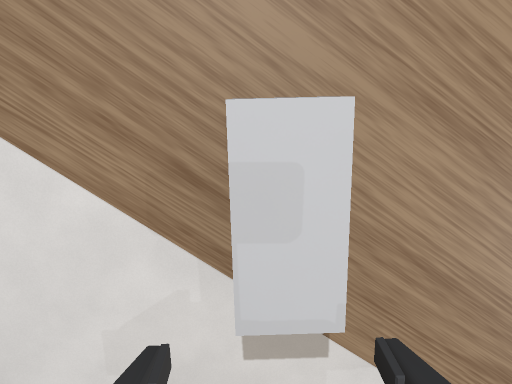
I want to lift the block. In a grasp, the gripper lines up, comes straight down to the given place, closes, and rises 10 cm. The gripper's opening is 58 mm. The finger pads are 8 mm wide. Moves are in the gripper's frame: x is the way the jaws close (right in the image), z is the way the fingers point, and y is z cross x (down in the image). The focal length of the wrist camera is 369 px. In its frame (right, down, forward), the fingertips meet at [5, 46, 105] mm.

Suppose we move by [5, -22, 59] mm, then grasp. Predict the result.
It's held firmly, and lifts cleanly.

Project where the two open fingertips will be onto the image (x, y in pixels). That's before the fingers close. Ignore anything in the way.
[207, 216] and [344, 212]

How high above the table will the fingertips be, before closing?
17 mm
